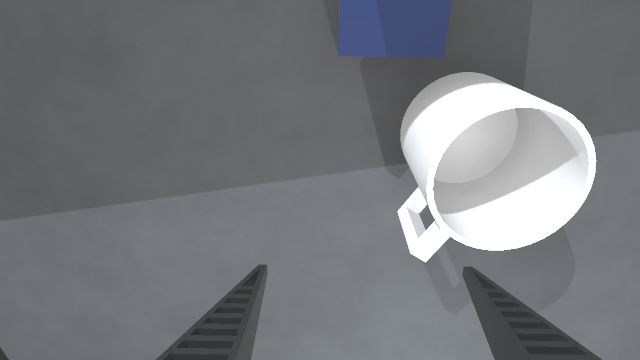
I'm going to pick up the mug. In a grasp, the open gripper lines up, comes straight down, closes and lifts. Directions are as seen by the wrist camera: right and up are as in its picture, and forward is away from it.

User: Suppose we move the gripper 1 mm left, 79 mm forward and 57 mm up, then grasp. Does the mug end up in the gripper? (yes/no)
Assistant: no
